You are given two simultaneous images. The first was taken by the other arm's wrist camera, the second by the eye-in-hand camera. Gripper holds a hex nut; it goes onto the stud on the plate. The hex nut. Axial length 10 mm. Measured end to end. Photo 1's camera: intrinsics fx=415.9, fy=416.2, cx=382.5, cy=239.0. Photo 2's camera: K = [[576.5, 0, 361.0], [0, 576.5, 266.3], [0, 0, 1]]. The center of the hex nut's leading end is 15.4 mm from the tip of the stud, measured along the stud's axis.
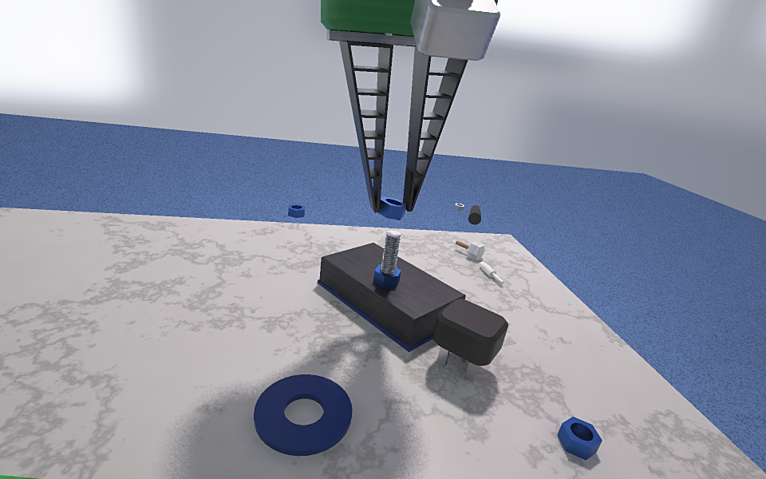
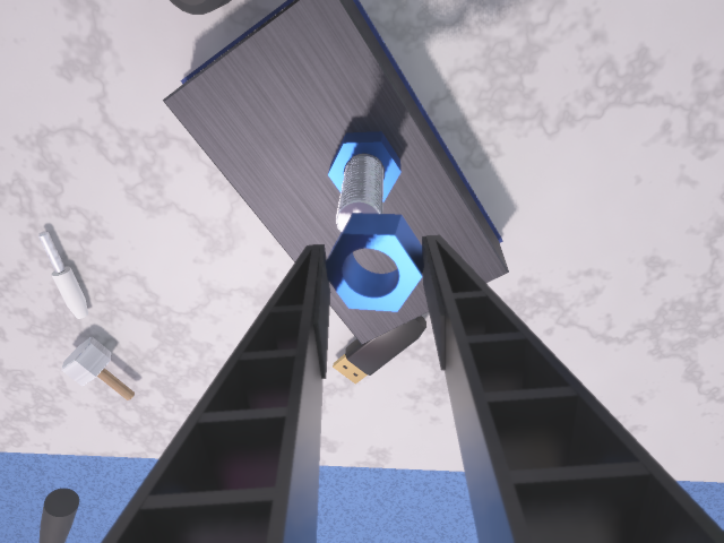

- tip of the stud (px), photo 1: (393, 233)
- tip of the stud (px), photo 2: (359, 221)
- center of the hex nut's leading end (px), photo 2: (378, 250)
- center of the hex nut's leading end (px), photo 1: (389, 214)

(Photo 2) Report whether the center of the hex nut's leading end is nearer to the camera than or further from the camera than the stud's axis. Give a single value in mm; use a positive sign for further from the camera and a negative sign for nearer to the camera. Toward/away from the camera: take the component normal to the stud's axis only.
-0.7
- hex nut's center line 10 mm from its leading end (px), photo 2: (370, 273)
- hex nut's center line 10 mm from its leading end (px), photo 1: (393, 202)
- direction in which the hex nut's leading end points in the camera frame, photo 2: [0.20, -0.52, 0.83]
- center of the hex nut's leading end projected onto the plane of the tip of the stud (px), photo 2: (380, 220)
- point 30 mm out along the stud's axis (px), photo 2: (352, 285)
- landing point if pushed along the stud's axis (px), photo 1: (387, 233)
